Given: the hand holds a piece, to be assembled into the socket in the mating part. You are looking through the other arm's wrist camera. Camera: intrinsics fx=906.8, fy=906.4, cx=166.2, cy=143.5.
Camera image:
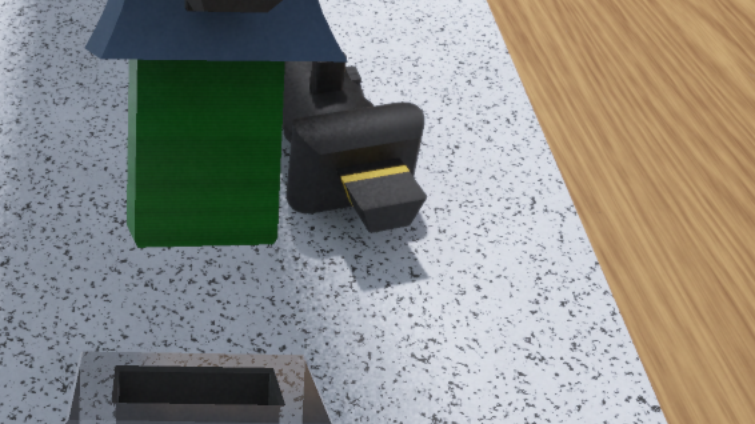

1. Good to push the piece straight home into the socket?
No. Twist the piece 9° clockwise, as seen from its tail end. Then push it straight in.

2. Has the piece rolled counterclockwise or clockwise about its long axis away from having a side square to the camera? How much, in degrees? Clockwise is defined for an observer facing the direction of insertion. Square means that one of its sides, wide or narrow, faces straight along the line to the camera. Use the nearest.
counterclockwise, 12°

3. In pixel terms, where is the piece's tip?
(200,238)

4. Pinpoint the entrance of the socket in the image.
(196,384)

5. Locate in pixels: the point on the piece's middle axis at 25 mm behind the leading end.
(206,19)

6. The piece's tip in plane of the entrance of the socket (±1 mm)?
no

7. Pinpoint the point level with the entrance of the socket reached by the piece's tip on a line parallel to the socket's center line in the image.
(196,384)

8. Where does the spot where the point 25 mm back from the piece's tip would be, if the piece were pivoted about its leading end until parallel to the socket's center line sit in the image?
(206,19)

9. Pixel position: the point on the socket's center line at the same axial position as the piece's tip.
(200,238)

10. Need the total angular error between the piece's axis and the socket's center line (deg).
0°
